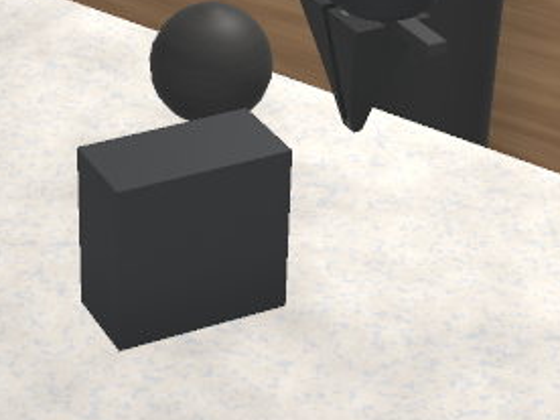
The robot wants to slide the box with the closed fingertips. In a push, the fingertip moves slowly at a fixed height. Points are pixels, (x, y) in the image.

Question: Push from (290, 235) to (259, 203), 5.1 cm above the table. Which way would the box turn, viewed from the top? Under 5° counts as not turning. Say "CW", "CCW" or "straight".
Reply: CCW
